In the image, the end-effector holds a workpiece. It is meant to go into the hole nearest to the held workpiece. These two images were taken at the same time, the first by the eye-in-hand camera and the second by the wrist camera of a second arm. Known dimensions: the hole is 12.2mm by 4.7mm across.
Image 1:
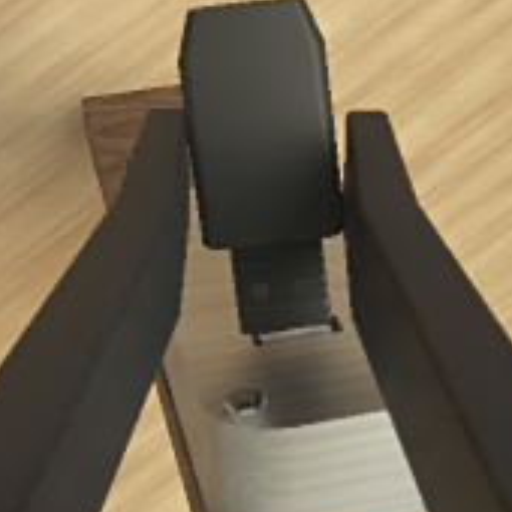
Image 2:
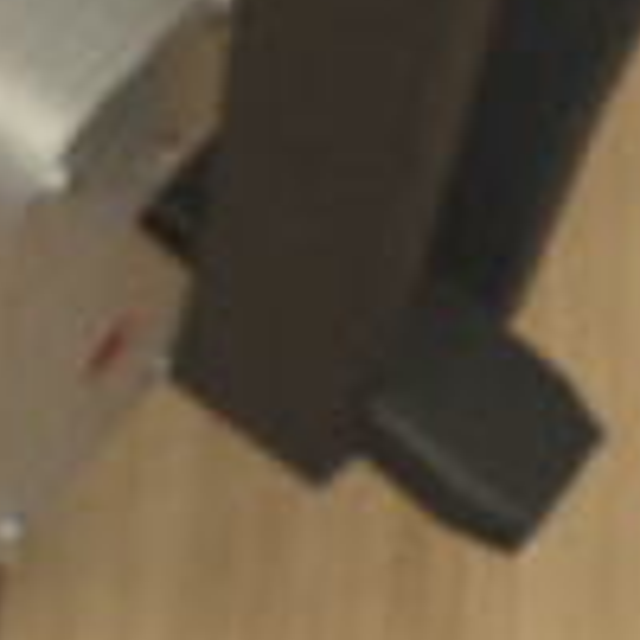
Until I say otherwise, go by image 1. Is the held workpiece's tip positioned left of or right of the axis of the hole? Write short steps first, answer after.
Tip at (286, 324), hole at (296, 330)
Gap along the axis ≈ 2.7 mm
Pushed straight in, it lands at (287, 342)
Its miss has a component of 9.1 px left
Scale that way ≈ 7.5 px/mm
Offset = 9.1 / 7.5 = 1.2 mm
So: left
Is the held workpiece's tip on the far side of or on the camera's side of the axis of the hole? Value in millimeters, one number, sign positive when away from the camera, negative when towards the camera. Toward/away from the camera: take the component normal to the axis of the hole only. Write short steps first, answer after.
Image 1: tip at (286, 324), hole at (296, 330)
Image 2: tip at (175, 172), hole at (135, 185)
Let g be the gap along the axis, d the offset away from image 1's camera, and s the offset to the right in image 1
s ≈ -1.2 mm
In image 1 it looks 0.8 mm out along the axis: 0.85 g + 0.52 d = 0.8
In image 2 it looks -2.8 mm across the axis (down is positive): 0.68 d + 0.74 s = -2.8
Solving: g = 2.7 mm, d = -2.8 mm
So: -2.8
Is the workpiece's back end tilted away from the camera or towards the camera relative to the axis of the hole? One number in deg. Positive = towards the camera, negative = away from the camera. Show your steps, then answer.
If it were straight, the workpiece would be seen about 59° from end-on
It's seen about 72° from end-on
Its back end leans 72 - 59 = 13° away from the camera, so its tip points towards the camera
So: -13
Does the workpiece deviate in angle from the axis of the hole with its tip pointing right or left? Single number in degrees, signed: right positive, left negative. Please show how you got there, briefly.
Tip at (286, 324)
30 mm back along its center line: (257, 101)
If it were straight, that would be at (272, 115)
The difference has a component of 13.4 px left
At about 7.97 px/mm, that's 13.4 / 7.97 = 1.7 mm
Its back end leans asin(1.7 / 30) = 3° that way, so its tip points right
So: 3
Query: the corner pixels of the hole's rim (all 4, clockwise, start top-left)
(248, 329), (335, 313), (344, 331), (255, 346)
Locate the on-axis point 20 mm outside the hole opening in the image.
(287, 196)
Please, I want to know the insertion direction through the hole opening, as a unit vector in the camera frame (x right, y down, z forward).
[0.06, 0.91, 0.42]
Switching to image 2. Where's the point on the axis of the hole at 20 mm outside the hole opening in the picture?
(324, 311)
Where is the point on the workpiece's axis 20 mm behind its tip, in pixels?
(354, 323)
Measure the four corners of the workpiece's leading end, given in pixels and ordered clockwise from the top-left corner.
(220, 121), (199, 150), (129, 224), (150, 195)
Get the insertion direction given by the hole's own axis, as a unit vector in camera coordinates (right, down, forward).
[-0.80, -0.52, 0.30]
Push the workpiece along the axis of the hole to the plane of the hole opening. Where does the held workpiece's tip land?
(150, 156)
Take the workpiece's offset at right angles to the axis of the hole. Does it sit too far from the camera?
No.
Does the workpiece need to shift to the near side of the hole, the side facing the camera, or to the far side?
far
